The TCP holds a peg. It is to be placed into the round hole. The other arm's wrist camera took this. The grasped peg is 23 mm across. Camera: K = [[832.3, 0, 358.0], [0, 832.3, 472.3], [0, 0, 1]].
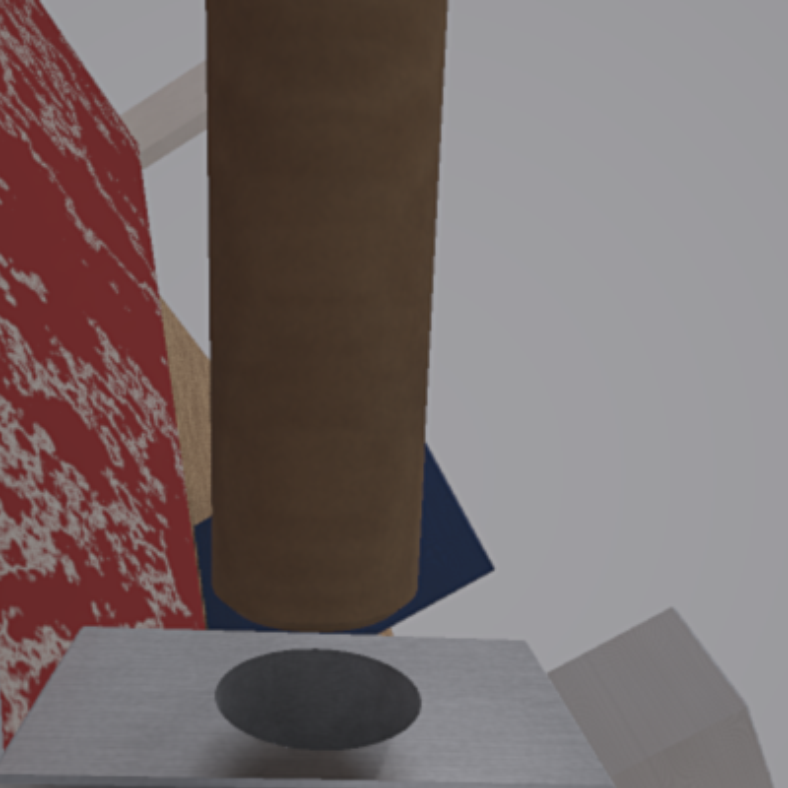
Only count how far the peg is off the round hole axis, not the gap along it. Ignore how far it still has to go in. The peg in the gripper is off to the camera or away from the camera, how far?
Away from the camera, 2 mm.
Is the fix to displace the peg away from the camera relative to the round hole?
No
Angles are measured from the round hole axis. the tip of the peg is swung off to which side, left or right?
right
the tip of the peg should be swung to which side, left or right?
left
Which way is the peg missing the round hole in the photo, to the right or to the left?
It's missing it to the left.
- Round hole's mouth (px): (319, 693)
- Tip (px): (315, 595)
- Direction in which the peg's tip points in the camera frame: [-0.03, 0.97, 0.24]
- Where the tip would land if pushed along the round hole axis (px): (310, 682)
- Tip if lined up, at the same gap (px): (324, 604)
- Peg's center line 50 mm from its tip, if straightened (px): (341, 124)
